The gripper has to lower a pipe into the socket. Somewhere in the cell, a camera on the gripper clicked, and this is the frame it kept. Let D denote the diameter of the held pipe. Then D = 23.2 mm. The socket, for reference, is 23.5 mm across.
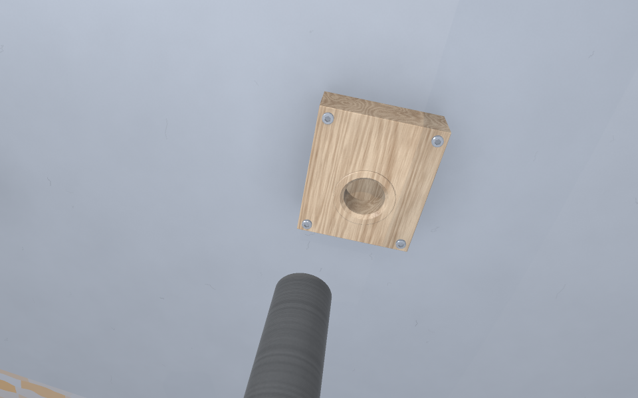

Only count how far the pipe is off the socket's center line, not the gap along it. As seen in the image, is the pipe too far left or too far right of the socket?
Too far left
